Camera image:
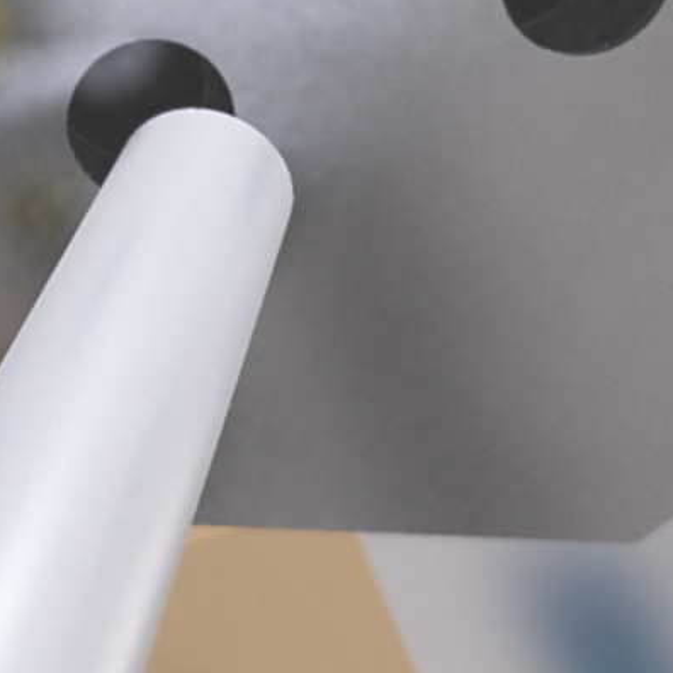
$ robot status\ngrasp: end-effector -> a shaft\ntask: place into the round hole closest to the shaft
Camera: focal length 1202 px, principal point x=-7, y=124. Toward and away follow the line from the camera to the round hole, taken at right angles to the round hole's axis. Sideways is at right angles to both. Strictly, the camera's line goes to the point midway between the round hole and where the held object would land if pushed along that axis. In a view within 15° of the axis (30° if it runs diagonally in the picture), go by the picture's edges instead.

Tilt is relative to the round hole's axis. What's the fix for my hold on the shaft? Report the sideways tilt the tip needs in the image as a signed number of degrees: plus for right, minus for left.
-27°
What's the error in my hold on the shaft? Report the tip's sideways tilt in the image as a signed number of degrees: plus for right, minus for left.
27°
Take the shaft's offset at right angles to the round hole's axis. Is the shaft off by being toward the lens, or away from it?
Away from the lens, 4.5 mm.
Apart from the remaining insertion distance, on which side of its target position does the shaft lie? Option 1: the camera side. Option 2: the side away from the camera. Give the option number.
2
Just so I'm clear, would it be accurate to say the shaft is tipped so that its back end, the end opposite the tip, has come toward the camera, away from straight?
No
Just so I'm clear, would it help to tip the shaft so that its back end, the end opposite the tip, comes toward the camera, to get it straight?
Yes
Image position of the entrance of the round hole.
x=150, y=122
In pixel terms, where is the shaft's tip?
x=203, y=186
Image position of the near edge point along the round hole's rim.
x=111, y=49
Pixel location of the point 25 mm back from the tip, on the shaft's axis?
x=149, y=310
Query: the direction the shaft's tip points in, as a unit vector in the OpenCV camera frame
[0.37, -0.48, 0.80]
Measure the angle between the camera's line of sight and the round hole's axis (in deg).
15
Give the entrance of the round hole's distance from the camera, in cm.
16.7 cm
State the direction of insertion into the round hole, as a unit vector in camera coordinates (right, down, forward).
[0.01, -0.24, 0.97]
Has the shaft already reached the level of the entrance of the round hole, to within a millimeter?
No
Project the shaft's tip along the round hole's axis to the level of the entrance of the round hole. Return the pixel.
x=179, y=142
